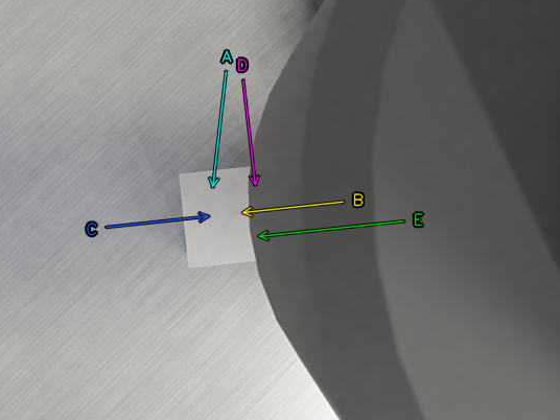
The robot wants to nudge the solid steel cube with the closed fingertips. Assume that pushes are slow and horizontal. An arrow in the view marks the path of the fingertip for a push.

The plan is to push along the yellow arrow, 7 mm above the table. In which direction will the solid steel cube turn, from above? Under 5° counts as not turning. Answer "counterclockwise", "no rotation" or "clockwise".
no rotation
